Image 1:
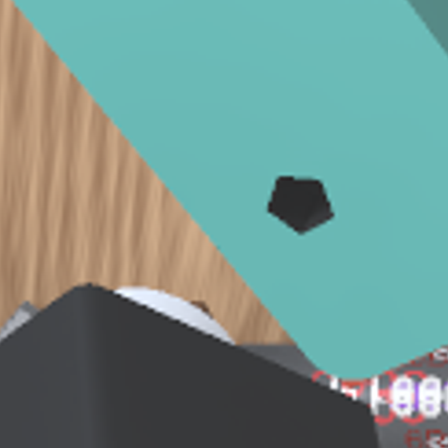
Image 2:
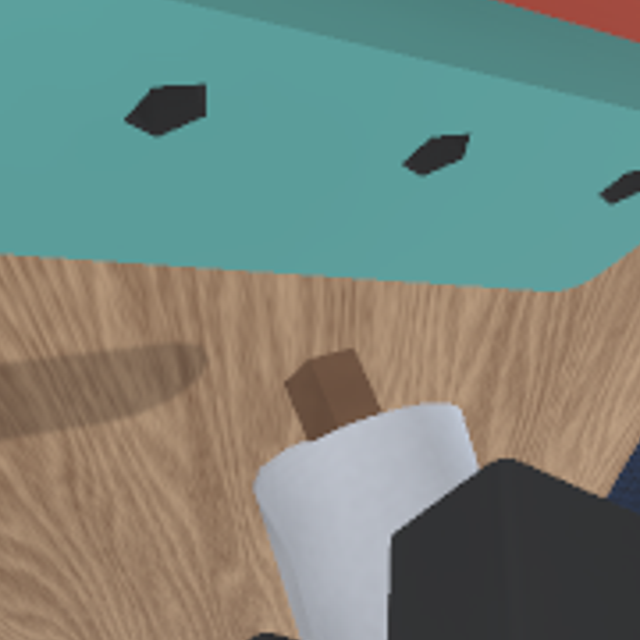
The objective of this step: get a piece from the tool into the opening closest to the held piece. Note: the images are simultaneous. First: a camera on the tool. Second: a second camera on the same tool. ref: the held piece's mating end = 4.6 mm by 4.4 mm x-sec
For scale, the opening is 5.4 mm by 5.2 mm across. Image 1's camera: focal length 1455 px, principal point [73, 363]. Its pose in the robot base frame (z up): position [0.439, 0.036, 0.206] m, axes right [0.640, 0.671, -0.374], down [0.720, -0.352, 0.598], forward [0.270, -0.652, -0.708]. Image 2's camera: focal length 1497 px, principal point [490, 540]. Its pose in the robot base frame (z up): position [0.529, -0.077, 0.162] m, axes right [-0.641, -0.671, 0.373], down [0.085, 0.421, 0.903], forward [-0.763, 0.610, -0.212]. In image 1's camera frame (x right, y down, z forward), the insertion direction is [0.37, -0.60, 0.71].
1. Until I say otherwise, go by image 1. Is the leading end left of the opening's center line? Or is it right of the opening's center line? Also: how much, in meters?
Left, 0.003 m
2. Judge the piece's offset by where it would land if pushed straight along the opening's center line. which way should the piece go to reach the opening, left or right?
right
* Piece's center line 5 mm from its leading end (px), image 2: [355, 444]
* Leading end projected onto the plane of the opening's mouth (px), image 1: [265, 185]
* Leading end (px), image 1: [189, 323]
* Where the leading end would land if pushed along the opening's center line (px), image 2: [216, 101]
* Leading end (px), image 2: [322, 367]
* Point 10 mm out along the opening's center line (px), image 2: [225, 253]
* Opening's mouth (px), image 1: [299, 203]
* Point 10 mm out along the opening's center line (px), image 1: [263, 276]
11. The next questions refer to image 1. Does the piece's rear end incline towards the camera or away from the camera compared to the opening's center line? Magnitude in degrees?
Towards, 1 degree
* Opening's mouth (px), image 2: [169, 109]
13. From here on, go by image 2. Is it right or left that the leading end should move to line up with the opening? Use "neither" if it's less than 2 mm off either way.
Left
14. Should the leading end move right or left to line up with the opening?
Left
